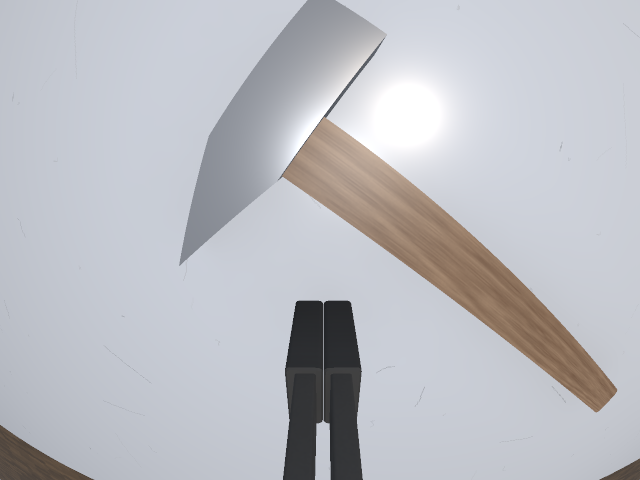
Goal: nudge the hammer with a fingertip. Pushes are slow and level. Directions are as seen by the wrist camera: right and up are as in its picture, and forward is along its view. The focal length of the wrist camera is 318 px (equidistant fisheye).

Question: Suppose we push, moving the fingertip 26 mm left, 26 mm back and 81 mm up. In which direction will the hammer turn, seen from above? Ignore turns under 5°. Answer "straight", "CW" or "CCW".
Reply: CW

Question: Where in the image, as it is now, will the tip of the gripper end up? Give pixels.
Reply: [237, 68]

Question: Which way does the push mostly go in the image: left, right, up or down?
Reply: up

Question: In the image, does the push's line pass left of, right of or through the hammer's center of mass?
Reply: Left of it
